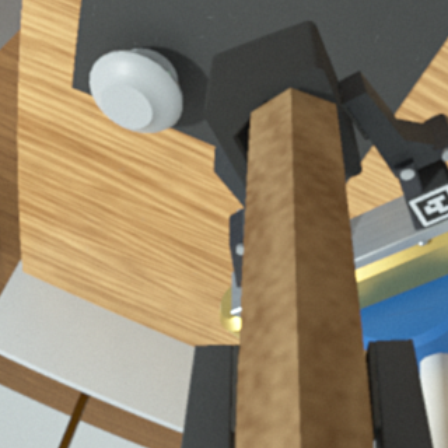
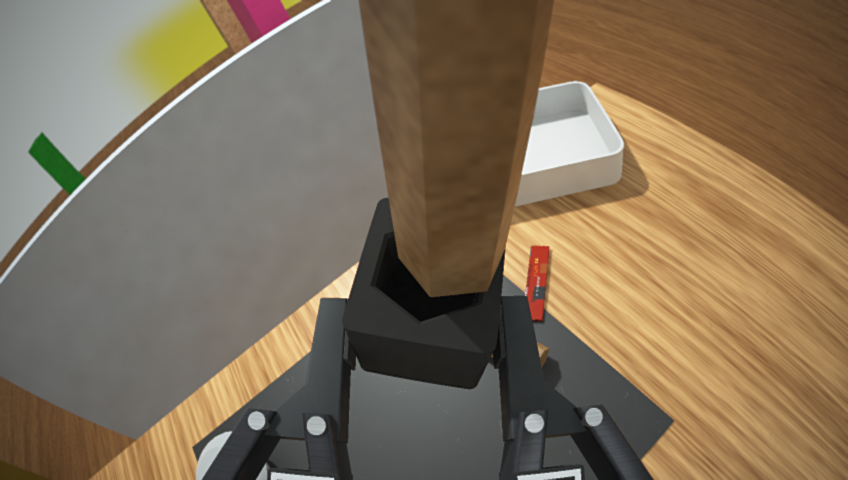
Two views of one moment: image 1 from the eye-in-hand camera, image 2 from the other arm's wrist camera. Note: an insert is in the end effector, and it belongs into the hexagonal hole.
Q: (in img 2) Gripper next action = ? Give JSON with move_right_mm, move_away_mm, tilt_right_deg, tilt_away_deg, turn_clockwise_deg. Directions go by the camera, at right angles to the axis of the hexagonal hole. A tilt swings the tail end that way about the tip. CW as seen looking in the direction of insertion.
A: {"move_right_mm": -4.9, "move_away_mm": -4.1, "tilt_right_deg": 2, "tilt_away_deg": 2, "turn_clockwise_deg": -15}
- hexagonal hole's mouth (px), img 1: (286, 142)
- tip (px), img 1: (295, 127)
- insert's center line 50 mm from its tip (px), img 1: (300, 264)
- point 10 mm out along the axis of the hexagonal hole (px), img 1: (287, 163)
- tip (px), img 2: (452, 252)
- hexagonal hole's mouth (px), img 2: (431, 267)
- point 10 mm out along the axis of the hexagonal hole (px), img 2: (432, 244)
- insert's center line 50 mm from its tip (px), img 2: (458, 81)
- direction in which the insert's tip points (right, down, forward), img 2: [0.03, 0.54, 0.84]
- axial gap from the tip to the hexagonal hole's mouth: 1 mm
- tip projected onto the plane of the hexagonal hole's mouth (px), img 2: (452, 254)
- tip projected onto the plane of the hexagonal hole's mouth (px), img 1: (295, 125)
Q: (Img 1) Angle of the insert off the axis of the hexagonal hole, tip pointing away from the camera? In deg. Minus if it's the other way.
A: -3
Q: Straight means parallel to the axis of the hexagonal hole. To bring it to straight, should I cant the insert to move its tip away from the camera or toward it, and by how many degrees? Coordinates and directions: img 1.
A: Tip away from the camera, 3°
